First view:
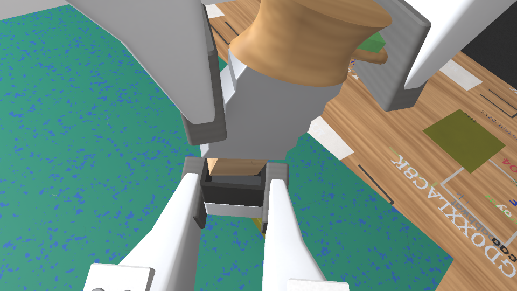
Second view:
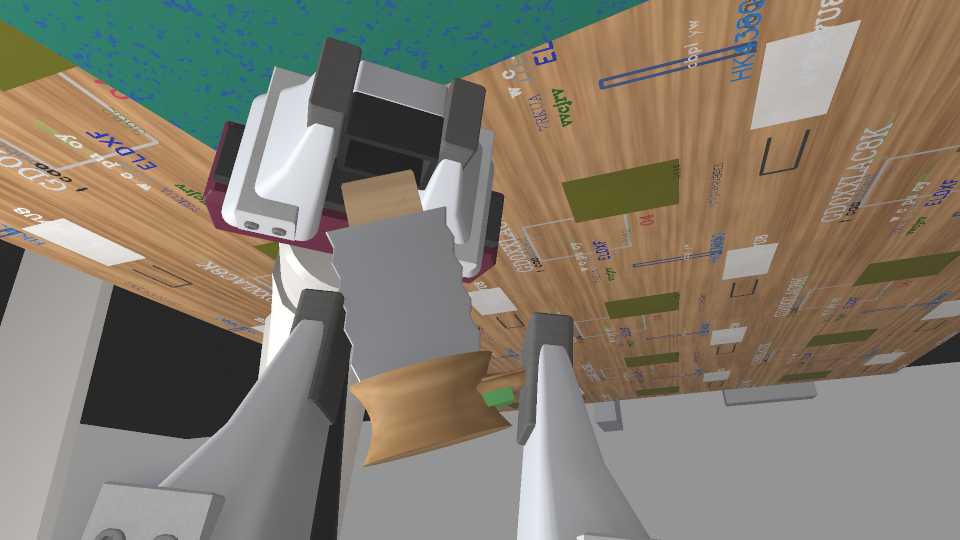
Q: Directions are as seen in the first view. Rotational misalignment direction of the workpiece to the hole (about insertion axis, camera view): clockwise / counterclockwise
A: counterclockwise

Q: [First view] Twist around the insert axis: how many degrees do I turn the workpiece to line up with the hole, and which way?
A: 17°, clockwise

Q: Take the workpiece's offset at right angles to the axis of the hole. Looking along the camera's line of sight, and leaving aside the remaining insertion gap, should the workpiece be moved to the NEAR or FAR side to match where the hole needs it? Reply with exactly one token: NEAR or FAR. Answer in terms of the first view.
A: FAR

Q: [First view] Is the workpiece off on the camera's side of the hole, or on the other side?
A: the camera's side

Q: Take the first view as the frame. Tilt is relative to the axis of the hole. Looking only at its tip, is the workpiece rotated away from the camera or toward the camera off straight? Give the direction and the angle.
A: Away from the camera, 2°

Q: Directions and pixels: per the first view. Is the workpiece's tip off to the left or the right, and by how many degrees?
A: The left, 20°

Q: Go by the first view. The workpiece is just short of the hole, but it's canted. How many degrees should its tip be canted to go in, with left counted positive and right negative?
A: -20°

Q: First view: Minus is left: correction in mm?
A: 1 mm

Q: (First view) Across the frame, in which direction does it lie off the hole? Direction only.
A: left

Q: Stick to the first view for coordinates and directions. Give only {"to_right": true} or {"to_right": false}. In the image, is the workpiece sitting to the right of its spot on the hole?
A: {"to_right": false}
